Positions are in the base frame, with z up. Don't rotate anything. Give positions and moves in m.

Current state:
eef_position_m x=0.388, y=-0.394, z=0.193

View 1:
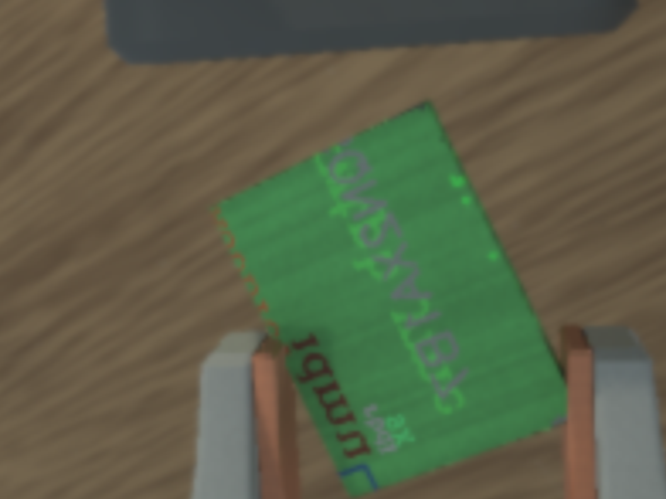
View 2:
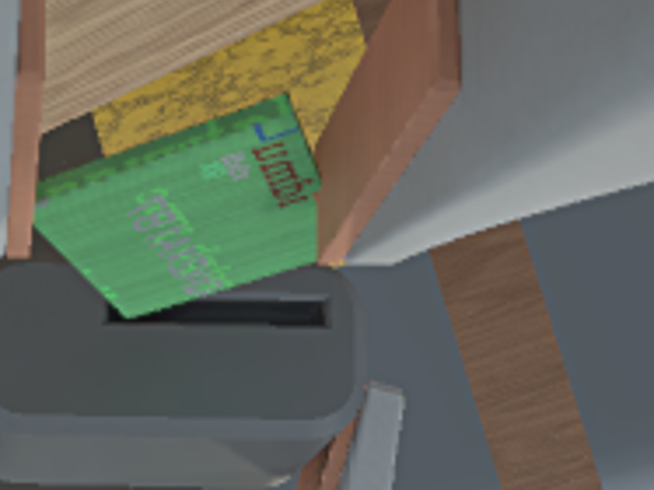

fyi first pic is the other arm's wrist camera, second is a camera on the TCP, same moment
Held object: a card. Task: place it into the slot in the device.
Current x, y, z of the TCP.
x=0.388, y=-0.394, z=0.193
